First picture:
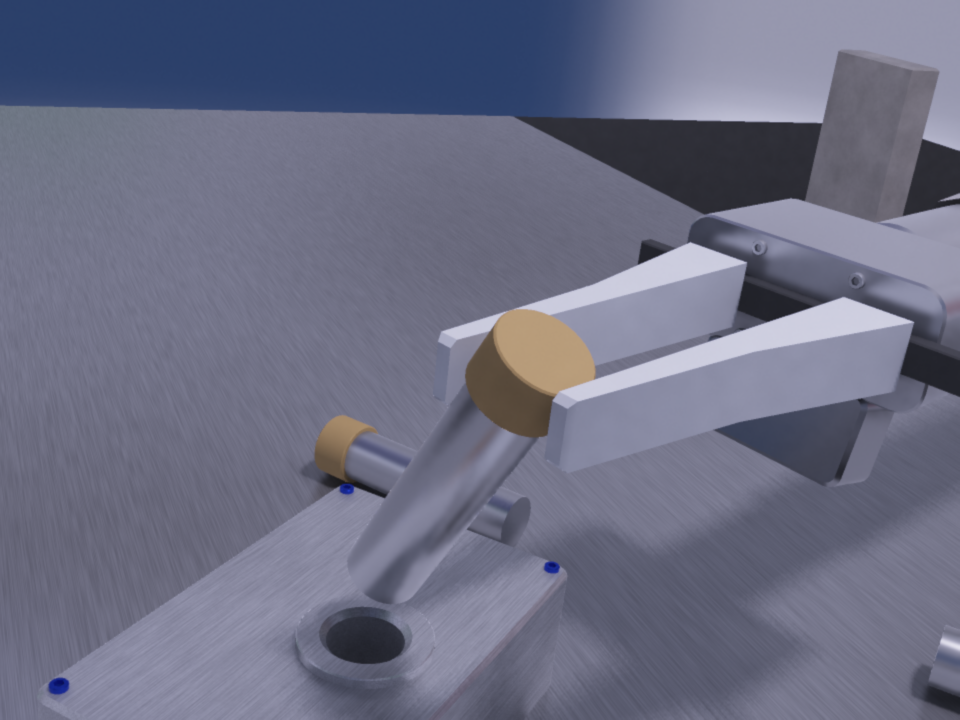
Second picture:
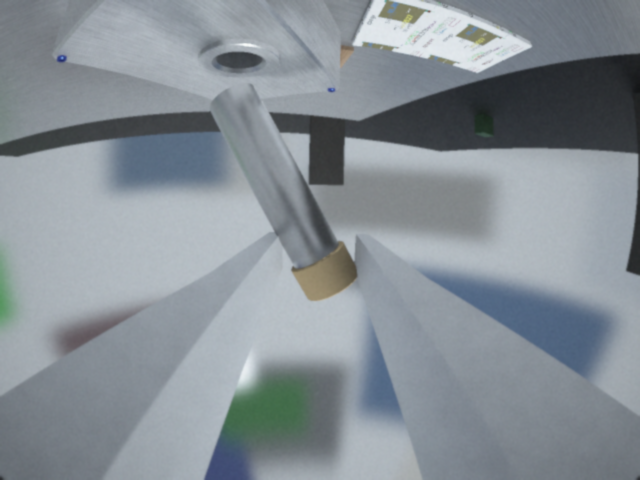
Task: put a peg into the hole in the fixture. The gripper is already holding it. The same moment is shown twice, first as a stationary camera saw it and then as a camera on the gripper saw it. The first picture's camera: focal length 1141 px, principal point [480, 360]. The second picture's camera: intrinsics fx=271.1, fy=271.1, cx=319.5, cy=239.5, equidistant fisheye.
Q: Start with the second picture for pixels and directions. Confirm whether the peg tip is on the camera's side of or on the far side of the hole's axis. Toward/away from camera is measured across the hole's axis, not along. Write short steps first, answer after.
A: The second picture: tip at [232, 98], hole at [238, 63]
The first picture: tip at [384, 568], hole at [366, 634]
Let g be the gap along the axis, d the offset away from the second picture's camera, and s the offset to the right in the second picture
s ≈ -1.8 mm
In the second picture it looks 16.4 mm out along the axis: 0.91 g + 0.42 d = 16.4
In the first picture it looks 3.6 mm across the axis (right is positive): -0.93 d + 0.37 s = 3.6
Solving: g = 20.1 mm, d = -4.6 mm
Answer: Camera's side

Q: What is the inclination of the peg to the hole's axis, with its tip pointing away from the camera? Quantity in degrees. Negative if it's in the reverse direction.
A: 11

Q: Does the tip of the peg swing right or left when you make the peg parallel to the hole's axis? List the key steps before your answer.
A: Tip at [232, 98]
50 mm back along its center line: [282, 192]
If it were straight, that would be at [229, 207]
The difference has a component of 51.6 px right
At about 2.26 px/mm, that's 51.6 / 2.26 = 22.8 mm
Its back end leans asin(22.8 / 50) = 27° that way, so its tip points left
Answer: Right
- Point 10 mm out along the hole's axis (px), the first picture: [368, 605]
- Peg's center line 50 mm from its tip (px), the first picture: [459, 468]
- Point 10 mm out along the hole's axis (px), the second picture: [237, 81]
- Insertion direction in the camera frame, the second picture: [0.02, -0.98, -0.21]
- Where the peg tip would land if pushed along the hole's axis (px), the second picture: [235, 59]
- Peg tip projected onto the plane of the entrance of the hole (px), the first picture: [379, 627]
